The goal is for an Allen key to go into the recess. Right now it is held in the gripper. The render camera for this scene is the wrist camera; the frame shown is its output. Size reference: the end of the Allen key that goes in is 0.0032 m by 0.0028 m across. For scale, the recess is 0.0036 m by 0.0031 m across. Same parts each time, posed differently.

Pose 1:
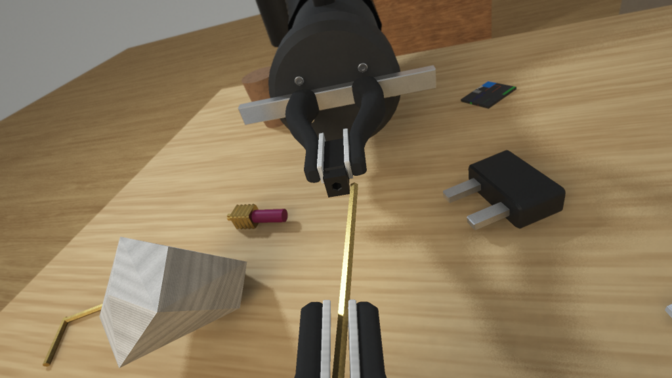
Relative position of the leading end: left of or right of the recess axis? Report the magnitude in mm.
6.6 mm right
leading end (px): [354, 185]
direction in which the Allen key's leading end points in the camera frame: [0.09, -0.67, 0.74]
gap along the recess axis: 1.3 mm

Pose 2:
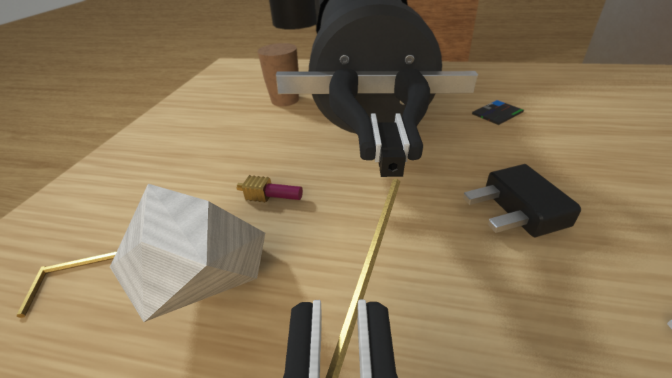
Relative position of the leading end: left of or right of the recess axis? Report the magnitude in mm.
0.1 mm right
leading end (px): [396, 181]
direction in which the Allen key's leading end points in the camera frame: [0.33, -0.69, 0.64]
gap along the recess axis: 8.9 mm

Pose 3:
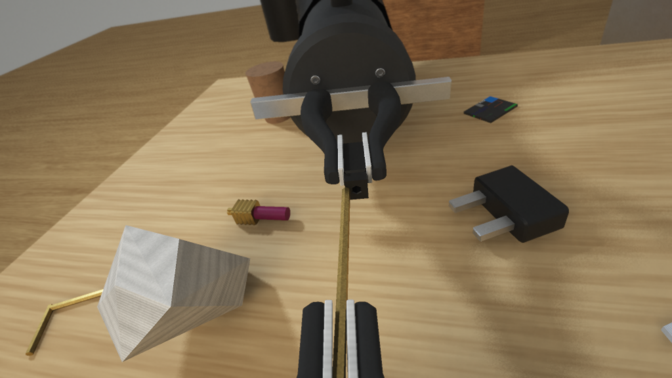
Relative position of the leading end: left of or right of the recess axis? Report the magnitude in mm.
3.9 mm left
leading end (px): [346, 189]
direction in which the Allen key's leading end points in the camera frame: [0.05, -0.63, 0.77]
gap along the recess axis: 0.2 mm

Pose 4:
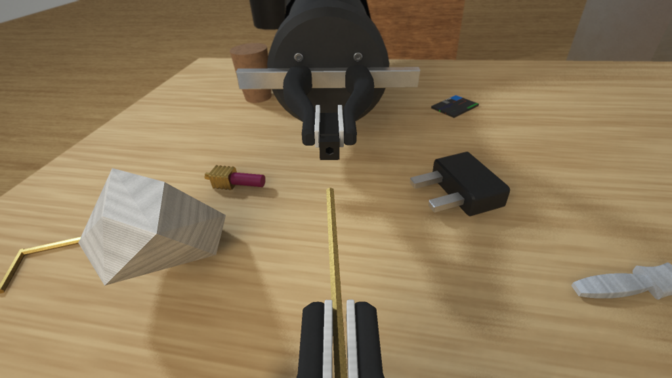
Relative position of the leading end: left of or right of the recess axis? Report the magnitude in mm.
0.0 mm
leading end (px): [330, 190]
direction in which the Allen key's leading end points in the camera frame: [-0.05, -0.63, 0.77]
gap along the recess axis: 24.6 mm

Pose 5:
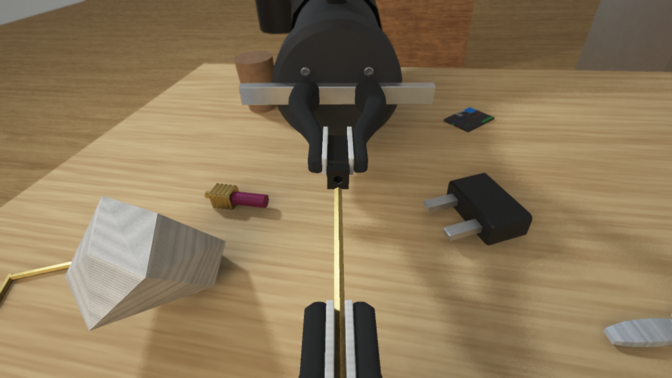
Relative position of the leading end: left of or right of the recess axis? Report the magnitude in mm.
0.0 mm
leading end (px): [338, 190]
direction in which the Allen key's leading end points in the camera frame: [0.00, -0.63, 0.78]
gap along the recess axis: 6.3 mm

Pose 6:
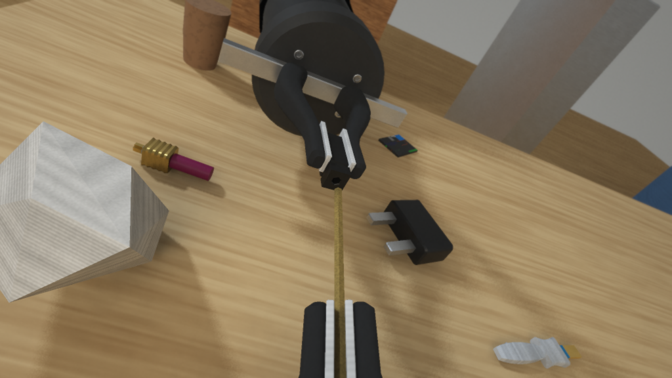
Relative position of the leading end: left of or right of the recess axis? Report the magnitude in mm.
0.0 mm
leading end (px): [338, 190]
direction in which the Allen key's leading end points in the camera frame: [0.00, -0.63, 0.78]
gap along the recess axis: 5.2 mm

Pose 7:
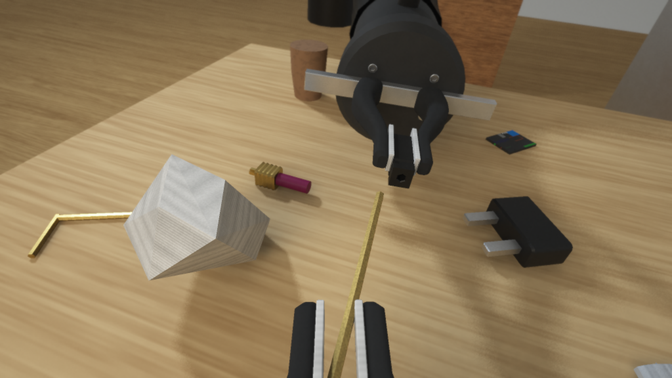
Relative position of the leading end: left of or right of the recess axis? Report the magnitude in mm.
8.2 mm left
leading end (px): [380, 194]
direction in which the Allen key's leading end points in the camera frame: [0.25, -0.60, 0.76]
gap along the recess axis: 11.7 mm

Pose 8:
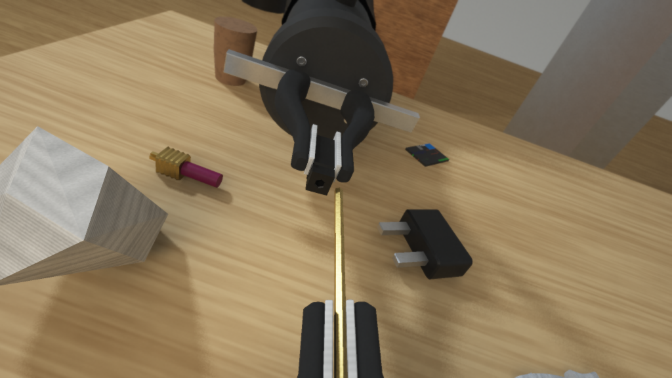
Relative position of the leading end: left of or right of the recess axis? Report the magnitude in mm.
7.1 mm right
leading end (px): [338, 190]
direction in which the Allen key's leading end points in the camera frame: [0.00, -0.63, 0.78]
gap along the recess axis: 0.4 mm
